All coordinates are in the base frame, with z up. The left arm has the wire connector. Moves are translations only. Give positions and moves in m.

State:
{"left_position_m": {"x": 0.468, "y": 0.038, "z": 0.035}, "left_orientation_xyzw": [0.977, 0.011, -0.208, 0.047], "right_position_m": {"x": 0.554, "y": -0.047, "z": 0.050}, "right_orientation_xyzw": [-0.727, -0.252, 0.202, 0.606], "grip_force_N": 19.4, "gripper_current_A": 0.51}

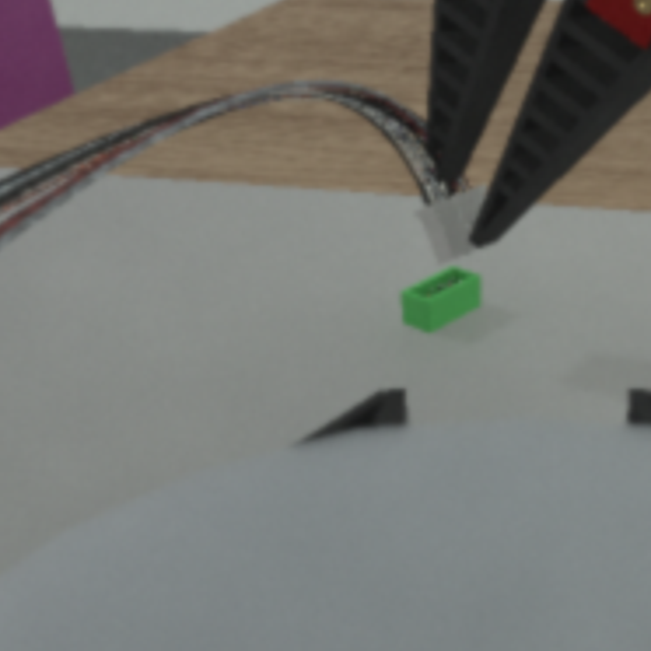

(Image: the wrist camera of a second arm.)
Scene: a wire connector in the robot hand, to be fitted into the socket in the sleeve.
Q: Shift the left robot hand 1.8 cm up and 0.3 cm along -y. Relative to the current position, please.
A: {"x": 0.000, "y": -0.003, "z": 0.018}
